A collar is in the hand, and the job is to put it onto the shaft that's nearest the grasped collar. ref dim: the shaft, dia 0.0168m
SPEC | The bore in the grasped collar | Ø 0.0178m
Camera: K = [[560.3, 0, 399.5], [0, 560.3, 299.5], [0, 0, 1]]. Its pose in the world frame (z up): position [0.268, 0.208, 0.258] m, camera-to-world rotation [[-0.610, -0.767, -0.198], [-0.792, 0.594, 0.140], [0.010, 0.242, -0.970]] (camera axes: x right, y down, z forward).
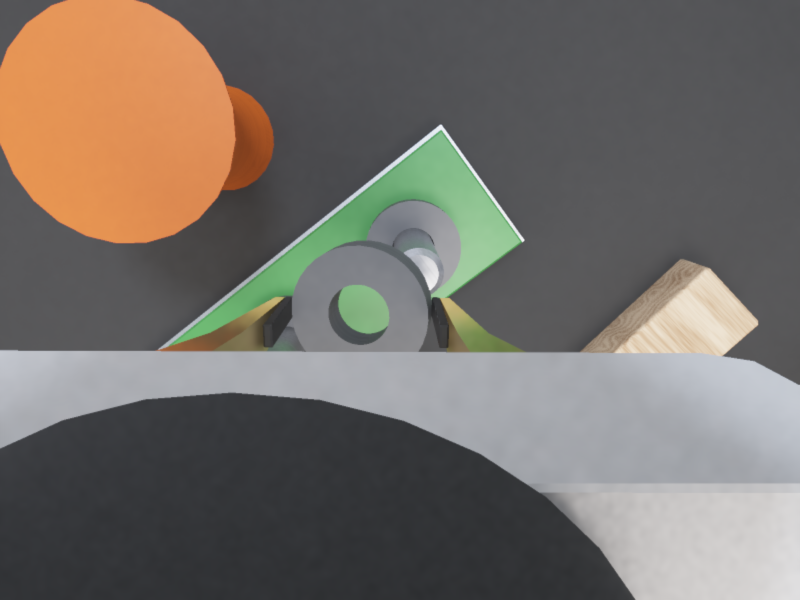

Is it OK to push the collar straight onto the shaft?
No. Tilt the collar's rear end 10° to the right, pivoting on its leading end. Move the collar 16.4 mm to the right and 6.7 mm toward the top of the picture. Then slide it straight on.

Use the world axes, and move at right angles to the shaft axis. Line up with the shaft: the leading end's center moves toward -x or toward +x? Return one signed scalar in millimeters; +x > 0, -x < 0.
-4.6

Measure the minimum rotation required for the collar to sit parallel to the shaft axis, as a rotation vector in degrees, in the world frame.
[8, -6, 0]

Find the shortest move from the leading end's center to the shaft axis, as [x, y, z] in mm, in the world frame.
[-4.6, -17.1, 0.0]
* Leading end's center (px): (366, 305)
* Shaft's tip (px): (418, 274)
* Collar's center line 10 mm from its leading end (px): (359, 314)
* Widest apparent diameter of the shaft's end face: 39 px
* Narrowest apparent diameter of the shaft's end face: 38 px
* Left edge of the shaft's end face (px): (399, 274)
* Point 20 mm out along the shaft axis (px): (421, 288)
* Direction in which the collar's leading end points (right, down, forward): [0.16, -0.24, 0.96]
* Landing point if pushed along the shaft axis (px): (368, 294)
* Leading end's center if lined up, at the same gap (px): (420, 283)
